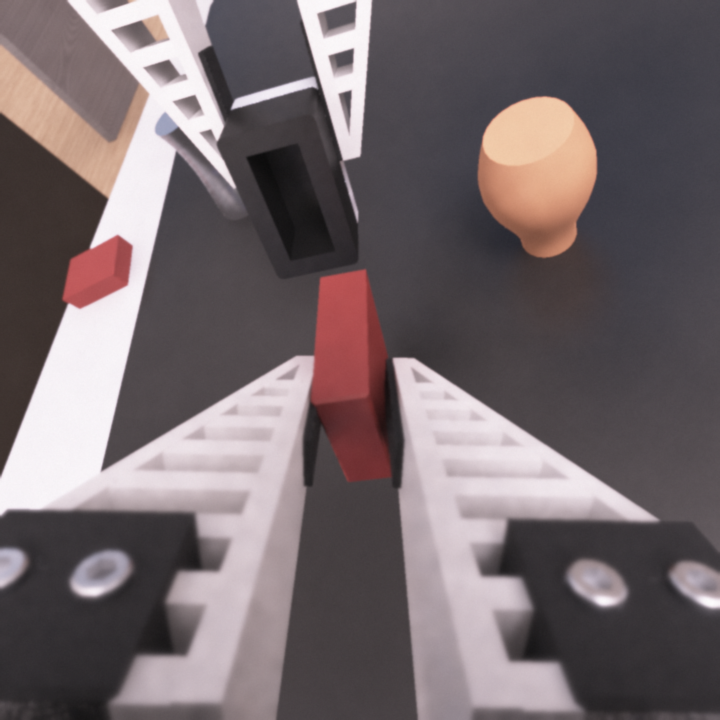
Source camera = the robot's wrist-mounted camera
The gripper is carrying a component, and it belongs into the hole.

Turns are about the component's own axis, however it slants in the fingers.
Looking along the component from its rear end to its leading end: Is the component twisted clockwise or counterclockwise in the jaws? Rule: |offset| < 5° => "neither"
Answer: Counterclockwise
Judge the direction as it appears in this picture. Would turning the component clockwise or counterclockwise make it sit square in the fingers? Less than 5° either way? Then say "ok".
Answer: Clockwise
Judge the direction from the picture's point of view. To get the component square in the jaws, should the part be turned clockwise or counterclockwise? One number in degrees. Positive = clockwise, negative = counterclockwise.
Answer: 13
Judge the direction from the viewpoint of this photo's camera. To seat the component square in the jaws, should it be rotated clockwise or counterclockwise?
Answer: Clockwise
